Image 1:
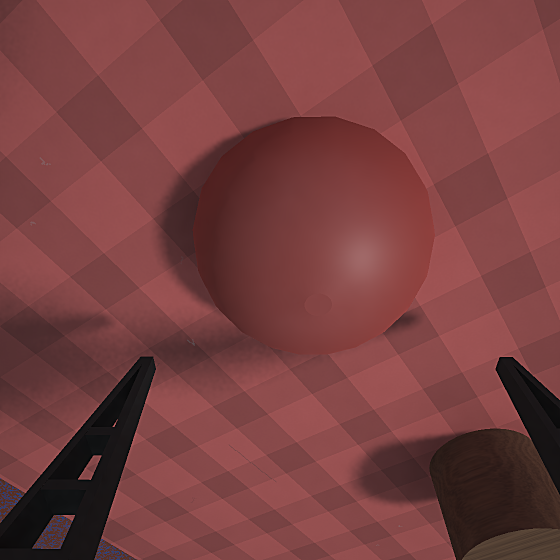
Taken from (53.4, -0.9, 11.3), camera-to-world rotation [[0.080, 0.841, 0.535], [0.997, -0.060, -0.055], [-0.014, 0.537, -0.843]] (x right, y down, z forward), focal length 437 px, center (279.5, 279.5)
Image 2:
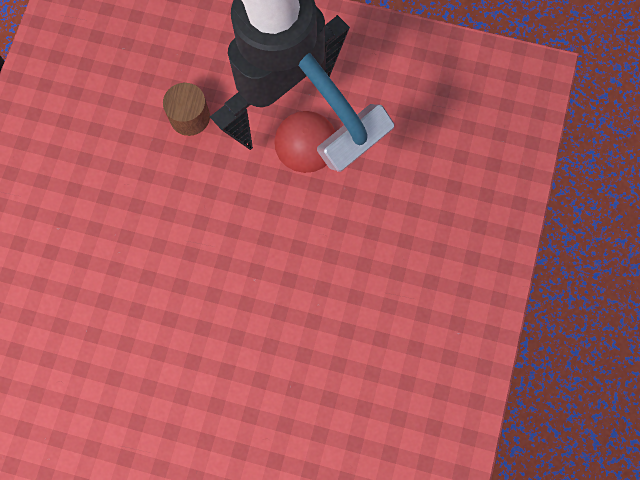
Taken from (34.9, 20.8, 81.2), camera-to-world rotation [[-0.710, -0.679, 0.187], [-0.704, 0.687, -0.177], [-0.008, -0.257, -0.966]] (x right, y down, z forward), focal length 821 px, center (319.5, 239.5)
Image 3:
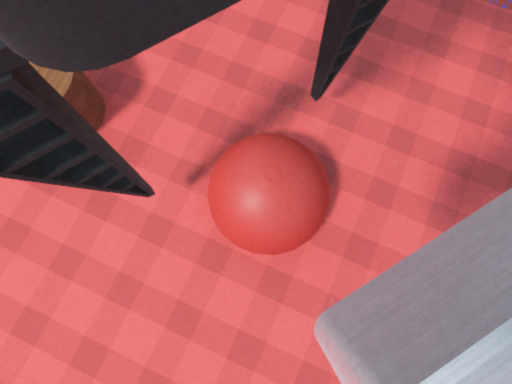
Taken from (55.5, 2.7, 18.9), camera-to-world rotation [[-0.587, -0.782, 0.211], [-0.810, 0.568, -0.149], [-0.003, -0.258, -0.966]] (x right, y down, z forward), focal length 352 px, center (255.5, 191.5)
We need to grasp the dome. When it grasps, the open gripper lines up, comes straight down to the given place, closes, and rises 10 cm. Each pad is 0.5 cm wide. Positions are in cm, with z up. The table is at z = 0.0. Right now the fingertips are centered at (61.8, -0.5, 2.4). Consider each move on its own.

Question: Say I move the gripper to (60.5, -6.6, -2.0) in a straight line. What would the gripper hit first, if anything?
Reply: The dome

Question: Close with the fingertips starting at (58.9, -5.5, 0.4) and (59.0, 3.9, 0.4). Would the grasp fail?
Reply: No

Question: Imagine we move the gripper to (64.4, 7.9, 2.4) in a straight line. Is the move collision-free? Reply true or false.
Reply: true

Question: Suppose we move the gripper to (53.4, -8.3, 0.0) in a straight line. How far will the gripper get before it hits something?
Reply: About 3.1 cm

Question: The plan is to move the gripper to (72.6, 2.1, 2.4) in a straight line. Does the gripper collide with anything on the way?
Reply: Yes
